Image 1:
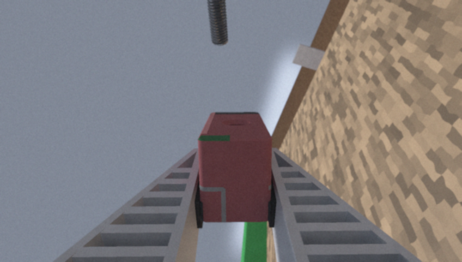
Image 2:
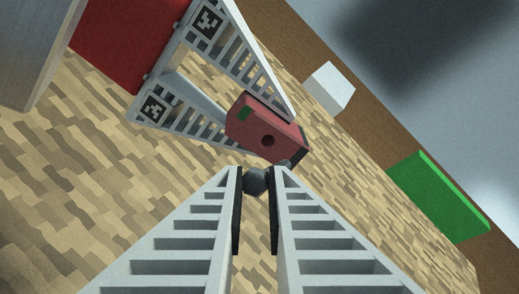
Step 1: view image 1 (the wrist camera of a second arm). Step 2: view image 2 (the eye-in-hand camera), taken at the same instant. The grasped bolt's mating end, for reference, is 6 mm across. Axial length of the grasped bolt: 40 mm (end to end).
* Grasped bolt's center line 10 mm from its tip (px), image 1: (217, 13)
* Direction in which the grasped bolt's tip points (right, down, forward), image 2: [0.35, -0.10, 0.93]
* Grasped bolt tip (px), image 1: (219, 41)

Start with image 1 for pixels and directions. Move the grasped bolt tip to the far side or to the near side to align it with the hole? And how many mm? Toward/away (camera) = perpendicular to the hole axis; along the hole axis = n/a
Near side, 3 mm
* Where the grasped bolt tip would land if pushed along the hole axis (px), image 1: (221, 120)
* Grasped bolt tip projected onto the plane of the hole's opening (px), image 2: (279, 138)

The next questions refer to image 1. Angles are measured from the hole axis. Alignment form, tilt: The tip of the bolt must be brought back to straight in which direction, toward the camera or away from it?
The tip must be brought back 32° toward the camera.
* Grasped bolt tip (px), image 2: (285, 165)

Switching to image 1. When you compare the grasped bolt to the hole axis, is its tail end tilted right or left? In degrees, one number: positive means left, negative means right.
3

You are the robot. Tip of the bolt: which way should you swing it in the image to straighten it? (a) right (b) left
b
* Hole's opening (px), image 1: (235, 122)
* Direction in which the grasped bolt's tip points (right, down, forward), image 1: [0.04, 0.69, 0.72]
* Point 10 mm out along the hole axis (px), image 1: (235, 94)
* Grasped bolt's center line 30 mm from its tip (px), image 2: (262, 178)
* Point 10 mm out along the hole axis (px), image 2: (269, 150)
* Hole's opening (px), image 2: (268, 142)

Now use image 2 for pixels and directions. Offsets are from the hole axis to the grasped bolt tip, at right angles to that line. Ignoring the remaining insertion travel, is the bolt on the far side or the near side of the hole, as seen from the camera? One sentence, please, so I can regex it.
It is on the near side.
